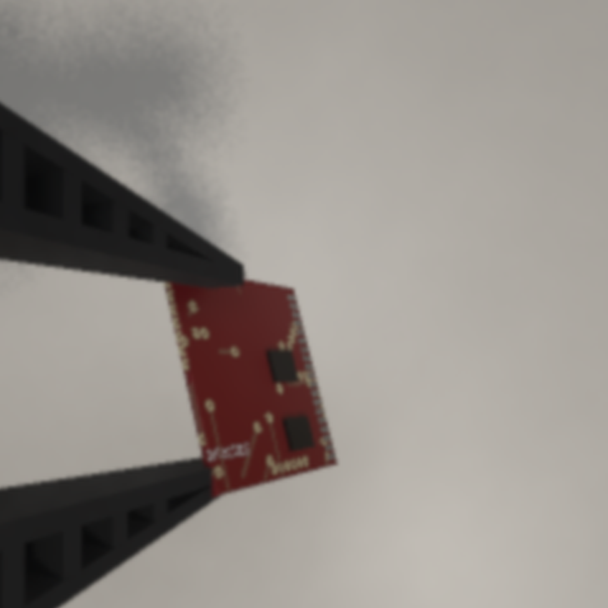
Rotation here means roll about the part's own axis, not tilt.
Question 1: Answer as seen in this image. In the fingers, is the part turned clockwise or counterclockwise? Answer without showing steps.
Counterclockwise
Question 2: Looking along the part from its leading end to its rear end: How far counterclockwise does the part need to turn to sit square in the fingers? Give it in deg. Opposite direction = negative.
16
